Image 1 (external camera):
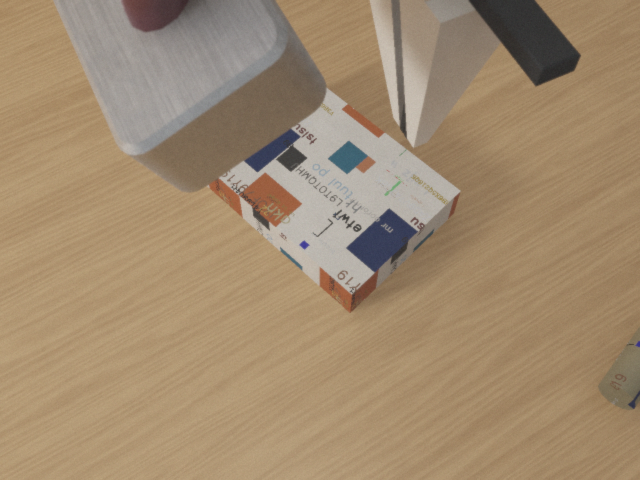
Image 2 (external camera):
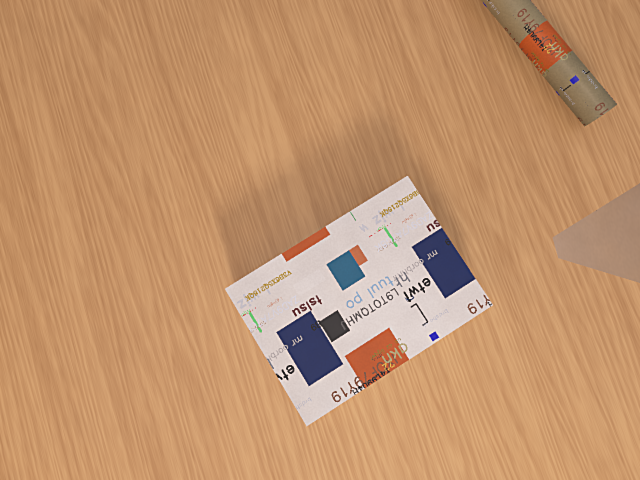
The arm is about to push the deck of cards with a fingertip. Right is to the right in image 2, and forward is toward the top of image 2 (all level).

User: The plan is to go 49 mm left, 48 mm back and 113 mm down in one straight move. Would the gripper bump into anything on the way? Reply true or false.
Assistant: true
